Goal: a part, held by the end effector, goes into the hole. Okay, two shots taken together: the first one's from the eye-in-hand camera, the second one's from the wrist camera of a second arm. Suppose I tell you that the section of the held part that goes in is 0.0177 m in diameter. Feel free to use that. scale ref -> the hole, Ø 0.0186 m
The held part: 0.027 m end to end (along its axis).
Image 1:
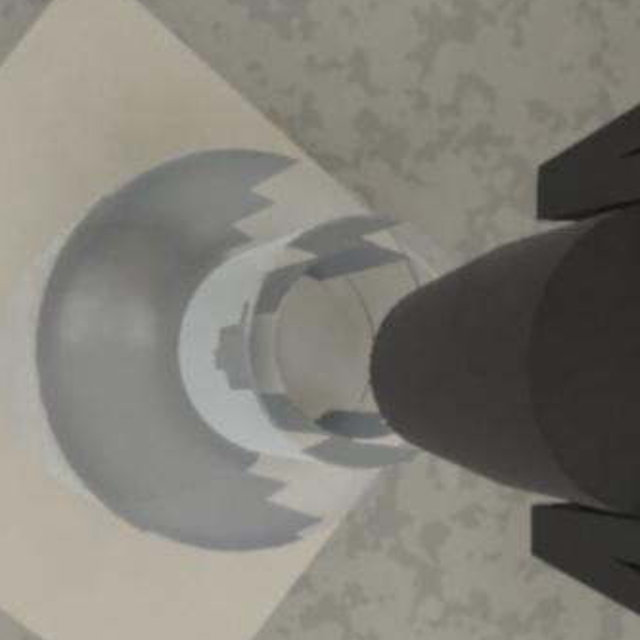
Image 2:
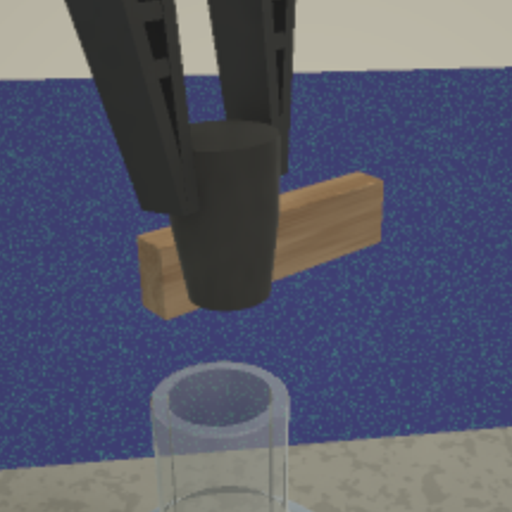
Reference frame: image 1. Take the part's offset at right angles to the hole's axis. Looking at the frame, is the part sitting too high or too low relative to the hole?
Too low
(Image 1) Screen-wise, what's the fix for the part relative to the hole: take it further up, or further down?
Take it further up on the screen.
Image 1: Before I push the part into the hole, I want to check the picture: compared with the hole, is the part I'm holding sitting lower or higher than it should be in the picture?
lower
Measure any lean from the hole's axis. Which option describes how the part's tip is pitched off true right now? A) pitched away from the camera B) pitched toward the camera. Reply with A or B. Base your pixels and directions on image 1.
B
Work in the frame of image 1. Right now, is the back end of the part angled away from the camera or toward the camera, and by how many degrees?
Away from the camera, 2 degrees
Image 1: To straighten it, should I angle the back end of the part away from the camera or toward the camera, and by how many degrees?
Toward the camera, 2 degrees
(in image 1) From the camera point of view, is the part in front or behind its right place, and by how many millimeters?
In front, 1 mm
